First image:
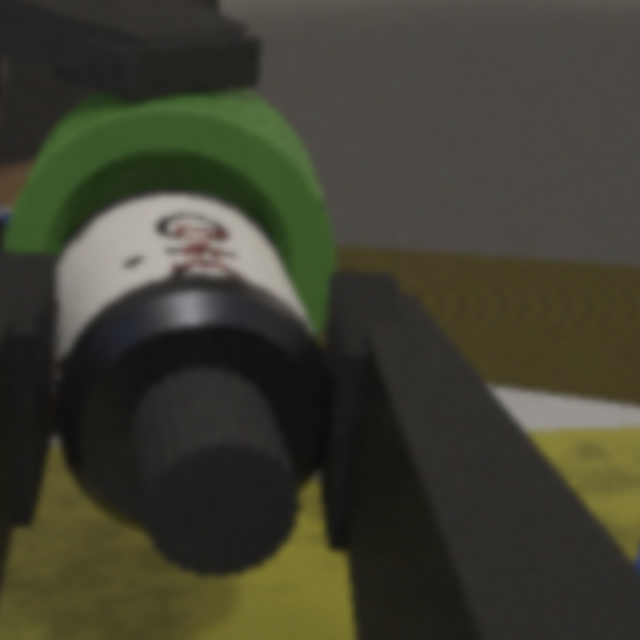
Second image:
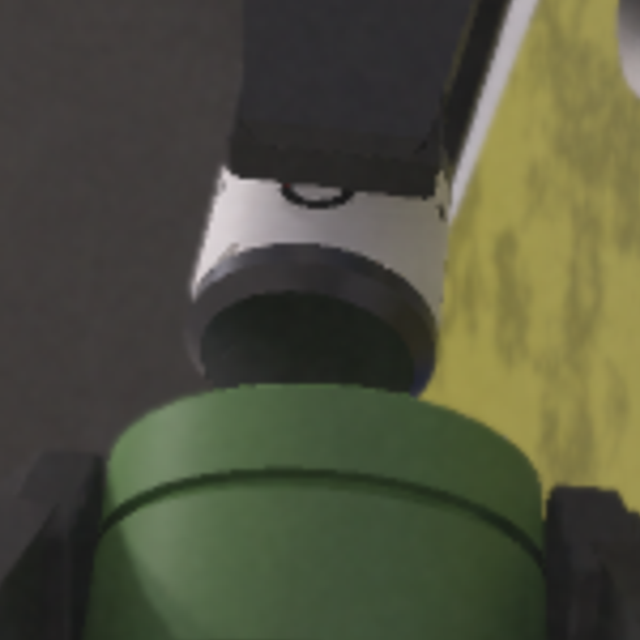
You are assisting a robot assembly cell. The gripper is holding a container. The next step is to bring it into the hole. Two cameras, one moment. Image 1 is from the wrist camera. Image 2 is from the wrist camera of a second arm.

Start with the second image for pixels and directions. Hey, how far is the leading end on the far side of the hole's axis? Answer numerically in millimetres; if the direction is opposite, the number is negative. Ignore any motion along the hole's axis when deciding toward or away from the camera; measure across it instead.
-0.2
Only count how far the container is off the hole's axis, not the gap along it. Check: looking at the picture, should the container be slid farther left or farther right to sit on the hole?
Farther right
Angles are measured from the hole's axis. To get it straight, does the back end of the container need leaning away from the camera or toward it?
Toward the camera
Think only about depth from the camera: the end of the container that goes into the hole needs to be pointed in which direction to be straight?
Away from the camera
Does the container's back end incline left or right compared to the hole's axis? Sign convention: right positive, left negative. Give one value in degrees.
4.5
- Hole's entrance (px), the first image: (167, 269)
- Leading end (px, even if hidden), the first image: (163, 289)
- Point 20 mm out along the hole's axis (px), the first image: (161, 332)
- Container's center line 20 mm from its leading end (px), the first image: (186, 378)
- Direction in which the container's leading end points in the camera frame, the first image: [-0.06, -0.33, 0.94]
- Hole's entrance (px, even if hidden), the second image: (322, 486)
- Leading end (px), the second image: (306, 364)
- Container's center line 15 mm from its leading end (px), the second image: (324, 258)
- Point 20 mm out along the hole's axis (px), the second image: (333, 311)
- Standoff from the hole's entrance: 13.3 mm
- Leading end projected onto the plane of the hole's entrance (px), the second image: (297, 484)
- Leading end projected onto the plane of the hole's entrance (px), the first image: (166, 250)
